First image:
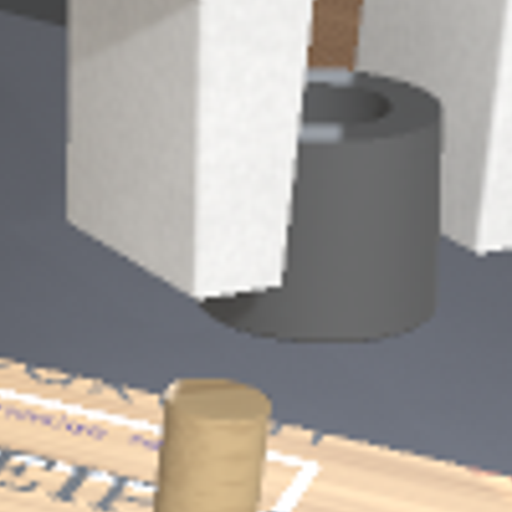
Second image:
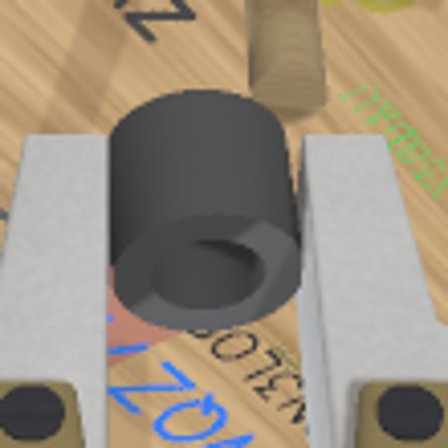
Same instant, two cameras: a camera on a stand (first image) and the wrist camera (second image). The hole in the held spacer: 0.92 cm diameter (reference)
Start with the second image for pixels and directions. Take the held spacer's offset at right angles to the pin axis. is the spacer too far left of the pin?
yes
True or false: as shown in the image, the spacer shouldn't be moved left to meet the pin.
True
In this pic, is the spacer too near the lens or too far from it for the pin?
Too far
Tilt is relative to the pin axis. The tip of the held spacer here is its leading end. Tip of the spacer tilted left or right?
Left
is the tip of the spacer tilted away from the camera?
no
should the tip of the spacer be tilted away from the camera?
yes
